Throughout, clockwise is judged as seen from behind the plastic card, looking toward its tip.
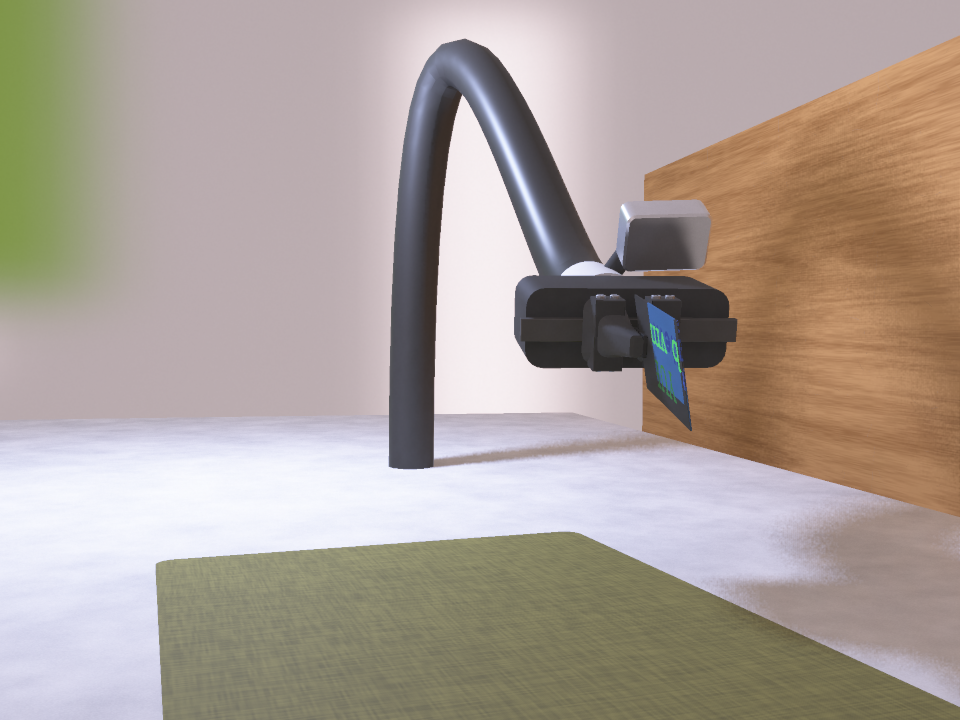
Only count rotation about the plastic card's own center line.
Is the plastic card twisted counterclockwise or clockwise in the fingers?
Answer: clockwise
